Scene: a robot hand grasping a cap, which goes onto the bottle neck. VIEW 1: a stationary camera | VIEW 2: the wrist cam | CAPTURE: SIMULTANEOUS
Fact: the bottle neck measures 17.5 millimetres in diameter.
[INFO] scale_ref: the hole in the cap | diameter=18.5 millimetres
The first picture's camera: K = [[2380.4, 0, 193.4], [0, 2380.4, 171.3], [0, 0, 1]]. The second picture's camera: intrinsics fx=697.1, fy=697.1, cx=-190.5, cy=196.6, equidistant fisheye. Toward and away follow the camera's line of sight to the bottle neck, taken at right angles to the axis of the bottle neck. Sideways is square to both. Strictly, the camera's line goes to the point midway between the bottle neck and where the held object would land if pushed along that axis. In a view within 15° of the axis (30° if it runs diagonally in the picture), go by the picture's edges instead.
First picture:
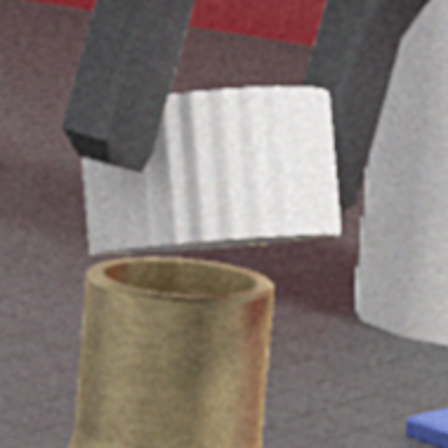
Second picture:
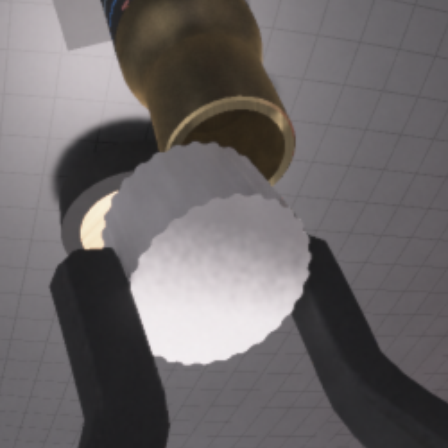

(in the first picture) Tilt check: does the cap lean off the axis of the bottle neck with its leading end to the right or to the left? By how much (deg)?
9° right

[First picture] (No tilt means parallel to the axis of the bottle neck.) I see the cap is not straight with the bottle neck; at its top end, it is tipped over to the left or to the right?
It is tipped to the left.

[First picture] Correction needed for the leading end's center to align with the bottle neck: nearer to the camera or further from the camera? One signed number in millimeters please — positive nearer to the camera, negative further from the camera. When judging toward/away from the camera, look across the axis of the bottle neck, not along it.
-8.2

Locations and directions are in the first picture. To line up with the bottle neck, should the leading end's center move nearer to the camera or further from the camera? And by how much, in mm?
8.2 mm further

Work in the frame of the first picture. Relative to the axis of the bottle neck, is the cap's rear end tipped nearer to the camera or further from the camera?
Further

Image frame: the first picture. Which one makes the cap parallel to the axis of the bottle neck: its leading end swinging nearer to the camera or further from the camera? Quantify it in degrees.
13° further
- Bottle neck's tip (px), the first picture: (180, 277)
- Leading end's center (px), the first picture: (215, 244)
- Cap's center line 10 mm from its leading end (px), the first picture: (205, 132)
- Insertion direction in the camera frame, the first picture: [-0.08, 0.98, 0.17]
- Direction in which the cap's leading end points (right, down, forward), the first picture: [0.08, 0.99, -0.07]
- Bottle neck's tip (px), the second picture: (231, 157)
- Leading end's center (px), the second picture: (186, 226)
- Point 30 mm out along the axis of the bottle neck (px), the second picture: (292, 368)
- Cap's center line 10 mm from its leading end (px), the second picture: (214, 272)
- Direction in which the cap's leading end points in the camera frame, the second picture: [0.14, -0.47, 0.87]
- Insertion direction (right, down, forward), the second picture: [0.21, -0.69, 0.70]
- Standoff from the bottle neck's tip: 5.0 mm
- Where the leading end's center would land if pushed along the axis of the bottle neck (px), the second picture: (180, 197)
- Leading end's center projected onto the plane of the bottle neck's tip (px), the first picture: (210, 299)
